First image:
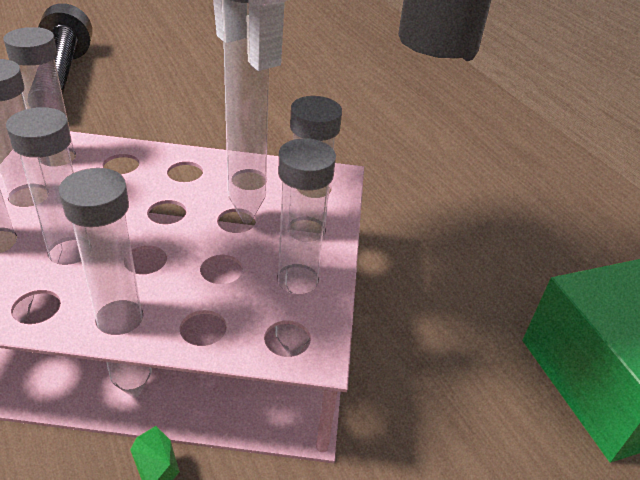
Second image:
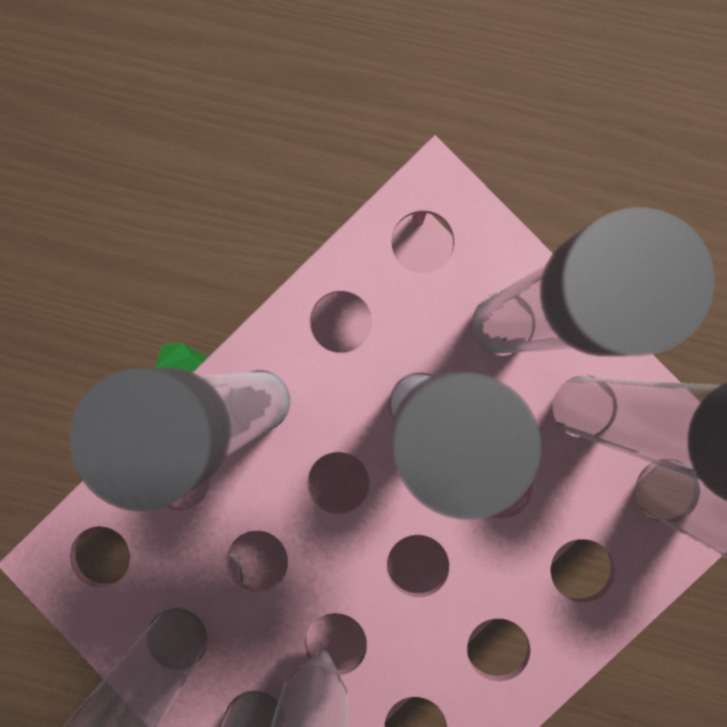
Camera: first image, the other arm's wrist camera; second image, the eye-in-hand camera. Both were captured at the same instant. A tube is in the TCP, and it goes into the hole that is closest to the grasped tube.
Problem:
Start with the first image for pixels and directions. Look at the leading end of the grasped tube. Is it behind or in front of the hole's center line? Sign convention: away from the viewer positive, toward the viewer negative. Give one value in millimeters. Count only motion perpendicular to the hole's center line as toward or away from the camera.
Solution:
-1

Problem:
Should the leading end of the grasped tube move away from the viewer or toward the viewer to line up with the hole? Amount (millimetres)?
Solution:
away, 1 mm

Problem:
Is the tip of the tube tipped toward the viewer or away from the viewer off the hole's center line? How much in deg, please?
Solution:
away, 0.4°

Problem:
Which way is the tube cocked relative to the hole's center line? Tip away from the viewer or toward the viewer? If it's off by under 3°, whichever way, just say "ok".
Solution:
ok

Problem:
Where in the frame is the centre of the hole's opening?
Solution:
[236, 220]

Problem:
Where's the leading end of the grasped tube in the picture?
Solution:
[247, 220]

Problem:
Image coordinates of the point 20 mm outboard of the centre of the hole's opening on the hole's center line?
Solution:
[236, 184]

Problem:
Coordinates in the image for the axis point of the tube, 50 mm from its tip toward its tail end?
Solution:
[246, 124]

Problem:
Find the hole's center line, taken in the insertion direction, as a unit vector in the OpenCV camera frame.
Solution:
[-0.08, 0.75, 0.66]

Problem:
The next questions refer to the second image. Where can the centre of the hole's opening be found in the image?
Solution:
[336, 644]

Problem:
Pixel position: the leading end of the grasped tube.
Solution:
[322, 657]

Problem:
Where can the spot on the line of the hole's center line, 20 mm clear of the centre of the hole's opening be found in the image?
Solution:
[328, 700]

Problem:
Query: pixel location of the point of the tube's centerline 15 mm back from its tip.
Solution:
[314, 699]

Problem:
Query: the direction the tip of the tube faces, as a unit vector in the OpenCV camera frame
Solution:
[0.04, 0.00, 1.00]

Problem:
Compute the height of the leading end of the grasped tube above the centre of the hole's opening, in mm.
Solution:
1 mm

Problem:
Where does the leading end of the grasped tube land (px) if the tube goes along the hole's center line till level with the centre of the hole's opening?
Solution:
[323, 655]

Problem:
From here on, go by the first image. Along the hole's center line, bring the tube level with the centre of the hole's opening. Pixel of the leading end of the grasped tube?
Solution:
[247, 222]

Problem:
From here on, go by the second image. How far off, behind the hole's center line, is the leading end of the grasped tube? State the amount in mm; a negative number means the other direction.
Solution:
4
